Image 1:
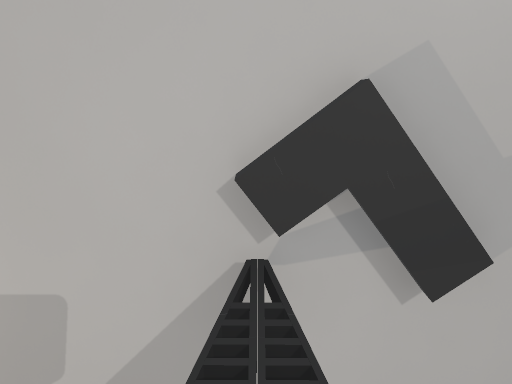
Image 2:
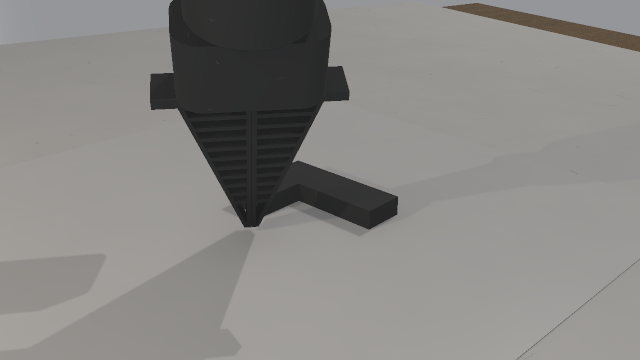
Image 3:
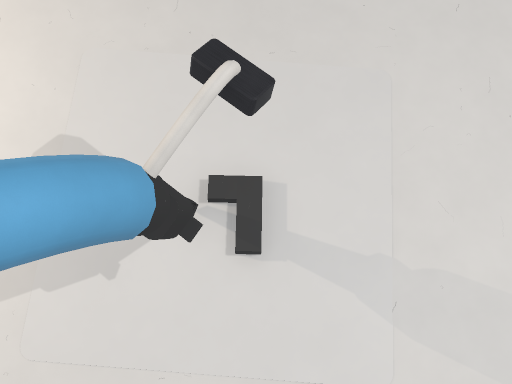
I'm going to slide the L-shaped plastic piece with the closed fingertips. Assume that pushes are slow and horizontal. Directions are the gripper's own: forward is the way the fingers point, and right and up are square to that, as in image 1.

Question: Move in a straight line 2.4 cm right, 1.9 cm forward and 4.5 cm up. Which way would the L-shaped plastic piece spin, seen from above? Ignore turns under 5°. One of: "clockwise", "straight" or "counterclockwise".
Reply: clockwise
